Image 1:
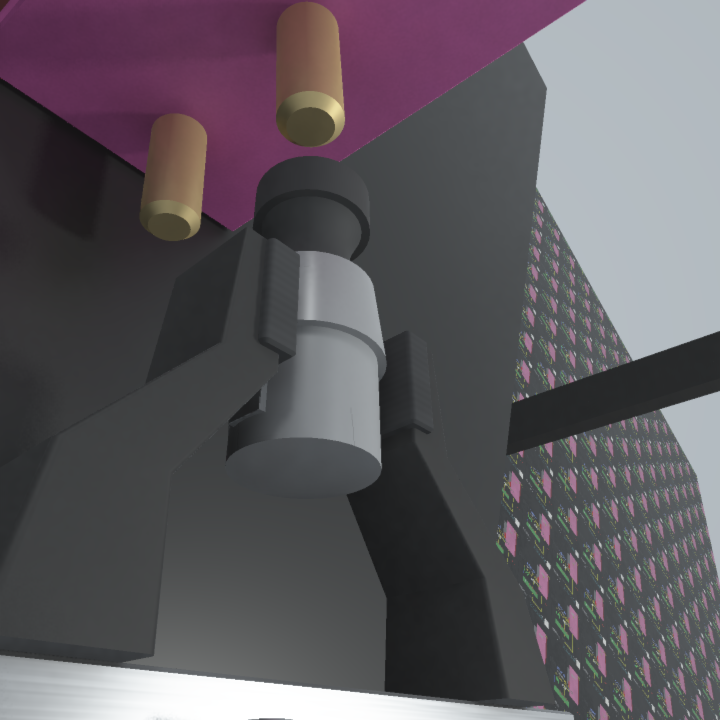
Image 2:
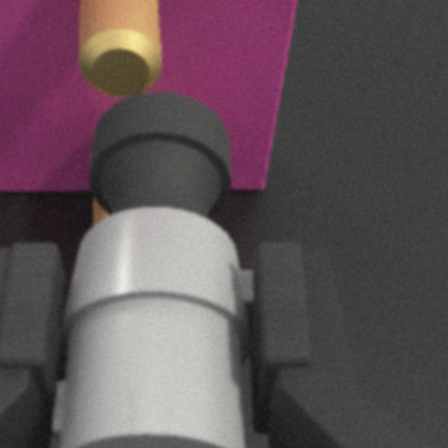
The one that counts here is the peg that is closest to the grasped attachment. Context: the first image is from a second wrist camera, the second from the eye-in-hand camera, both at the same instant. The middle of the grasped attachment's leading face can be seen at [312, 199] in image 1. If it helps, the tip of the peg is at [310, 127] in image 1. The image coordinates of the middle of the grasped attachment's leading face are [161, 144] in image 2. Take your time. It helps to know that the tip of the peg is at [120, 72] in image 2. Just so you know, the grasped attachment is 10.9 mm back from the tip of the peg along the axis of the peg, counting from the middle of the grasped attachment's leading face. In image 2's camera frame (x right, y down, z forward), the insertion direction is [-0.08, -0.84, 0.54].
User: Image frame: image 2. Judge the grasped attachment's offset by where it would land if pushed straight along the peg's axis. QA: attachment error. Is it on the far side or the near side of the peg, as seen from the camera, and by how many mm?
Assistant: Far side, 5.6 mm

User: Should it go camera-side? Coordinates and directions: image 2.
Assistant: Yes.

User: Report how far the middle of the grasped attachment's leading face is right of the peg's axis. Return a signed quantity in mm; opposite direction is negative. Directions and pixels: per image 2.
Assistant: 6.2

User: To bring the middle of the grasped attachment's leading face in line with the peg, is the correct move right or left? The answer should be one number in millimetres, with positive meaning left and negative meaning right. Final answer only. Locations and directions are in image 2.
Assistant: 6.2

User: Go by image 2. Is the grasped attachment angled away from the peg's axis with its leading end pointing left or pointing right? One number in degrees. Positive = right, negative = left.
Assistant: 4

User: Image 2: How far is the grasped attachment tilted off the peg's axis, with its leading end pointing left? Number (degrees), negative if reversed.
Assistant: -4
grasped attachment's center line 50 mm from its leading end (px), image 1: [305, 428]
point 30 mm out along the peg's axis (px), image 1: [314, 248]
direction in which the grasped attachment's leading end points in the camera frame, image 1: [-0.02, -0.84, 0.54]
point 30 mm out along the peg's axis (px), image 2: [123, 211]
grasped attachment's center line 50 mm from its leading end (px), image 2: [153, 422]
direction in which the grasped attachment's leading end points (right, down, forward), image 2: [-0.02, -0.84, 0.54]
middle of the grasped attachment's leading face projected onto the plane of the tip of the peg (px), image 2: [159, 99]
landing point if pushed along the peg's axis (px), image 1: [311, 160]
